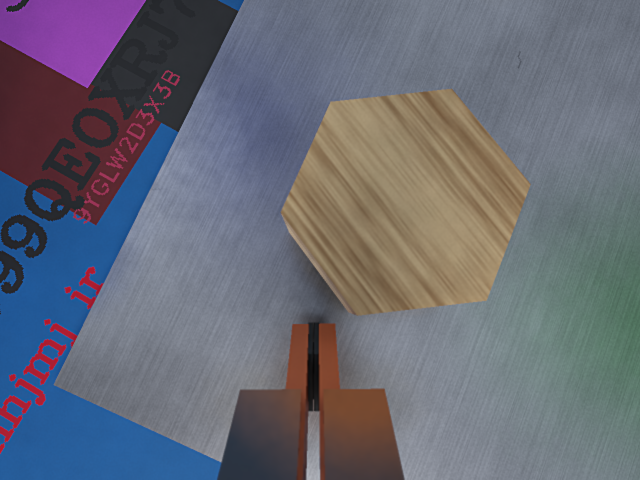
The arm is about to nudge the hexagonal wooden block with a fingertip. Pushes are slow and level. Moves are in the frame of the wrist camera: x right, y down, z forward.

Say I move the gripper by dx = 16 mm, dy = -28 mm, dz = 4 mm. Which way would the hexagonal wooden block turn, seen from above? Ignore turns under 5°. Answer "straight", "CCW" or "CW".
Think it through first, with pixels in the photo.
The push goes from [314, 349] to [358, 269].
In the photo, it goes mostly up.
The center of mass is at [395, 211]. Projected to the push's height, it's at [392, 214].
The push's line passes through the center of mass.
Pushing up, through the center of mass, slides it with almost no turn.
Answer: straight
